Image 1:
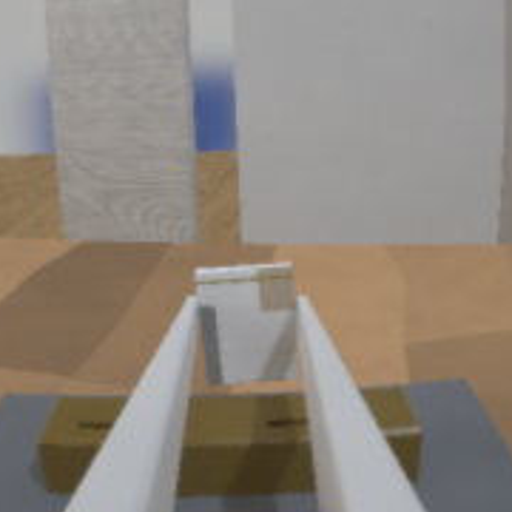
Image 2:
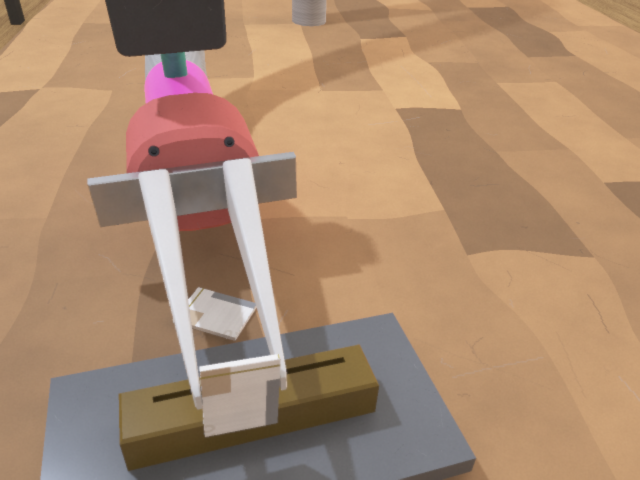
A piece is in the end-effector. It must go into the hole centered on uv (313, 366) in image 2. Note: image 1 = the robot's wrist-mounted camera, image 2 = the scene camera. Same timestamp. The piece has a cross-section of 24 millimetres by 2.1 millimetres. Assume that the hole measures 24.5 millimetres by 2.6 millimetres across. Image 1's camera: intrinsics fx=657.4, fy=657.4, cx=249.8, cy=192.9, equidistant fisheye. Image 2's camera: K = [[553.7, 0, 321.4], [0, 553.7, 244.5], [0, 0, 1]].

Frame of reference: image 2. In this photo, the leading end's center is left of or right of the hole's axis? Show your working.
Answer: Leading end at [241, 427], hole at [313, 366]
Gap along the axis ≈ 0.7 mm
Pushed straight in, it lands at [241, 428]
Its miss has a component of 72.6 px left
Scale that way ≈ 2.84 px/mm
Offset = 72.6 / 2.84 = 25.6 mm
So: left
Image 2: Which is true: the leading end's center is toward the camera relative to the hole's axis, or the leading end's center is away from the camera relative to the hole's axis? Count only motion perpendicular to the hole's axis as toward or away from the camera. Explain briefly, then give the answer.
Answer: Image 2: leading end at [241, 427], hole at [313, 366]
Image 1: leading end at [253, 380], hole at [126, 426]
Let g be the gap along the axis, d the offset away from image 2's camera, and s the offset to the right in image 2
s ≈ -25.6 mm
In image 2 it looks -21.0 mm out along the axis: 0.65 g + 0.76 d + 0.07 s = -21.0
In image 1 it looks 7.2 mm out along the axis: 0.84 g - 0.49 d + 0.24 s = 7.2
Solving: g = 0.8 mm, d = -25.9 mm
So: toward
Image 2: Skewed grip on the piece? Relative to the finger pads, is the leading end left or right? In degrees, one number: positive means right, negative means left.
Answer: -4
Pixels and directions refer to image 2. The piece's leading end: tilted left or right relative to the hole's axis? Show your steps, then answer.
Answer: Leading end at [241, 427]
30 mm back along its center line: [240, 366]
If it were straight, that would be at [236, 367]
The difference has a component of 4.2 px right
At about 3.36 px/mm, that's 4.2 / 3.36 = 1.2 mm
Its rear end leans asin(1.2 / 30) = 2° that way, so its leading end points left
So: left
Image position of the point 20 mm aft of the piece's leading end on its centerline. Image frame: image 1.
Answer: [247, 312]
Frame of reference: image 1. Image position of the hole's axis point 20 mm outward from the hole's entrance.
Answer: [116, 353]
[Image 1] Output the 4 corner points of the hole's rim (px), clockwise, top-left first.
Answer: [78, 422], [177, 423], [176, 429], [75, 428]
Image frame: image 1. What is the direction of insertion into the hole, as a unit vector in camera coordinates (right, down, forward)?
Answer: [0.03, 0.97, 0.24]
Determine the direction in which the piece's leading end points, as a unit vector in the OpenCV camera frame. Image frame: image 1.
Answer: [0.08, 0.97, 0.24]
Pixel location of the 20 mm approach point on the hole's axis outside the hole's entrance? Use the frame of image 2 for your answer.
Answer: [315, 328]
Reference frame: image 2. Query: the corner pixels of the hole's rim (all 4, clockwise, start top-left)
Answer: [280, 370], [343, 356], [345, 362], [282, 375]
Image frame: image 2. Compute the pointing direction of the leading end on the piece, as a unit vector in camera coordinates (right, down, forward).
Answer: [-0.08, 0.80, 0.59]
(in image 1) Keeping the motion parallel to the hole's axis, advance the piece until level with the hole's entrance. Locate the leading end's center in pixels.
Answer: [253, 383]
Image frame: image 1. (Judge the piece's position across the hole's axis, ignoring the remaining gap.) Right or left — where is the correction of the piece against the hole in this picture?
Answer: Left
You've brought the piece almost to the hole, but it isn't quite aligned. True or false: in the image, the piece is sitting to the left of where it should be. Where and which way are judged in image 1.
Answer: False
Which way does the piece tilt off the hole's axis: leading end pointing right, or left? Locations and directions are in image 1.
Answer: right
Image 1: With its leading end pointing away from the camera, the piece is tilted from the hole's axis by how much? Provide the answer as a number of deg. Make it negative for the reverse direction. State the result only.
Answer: 0
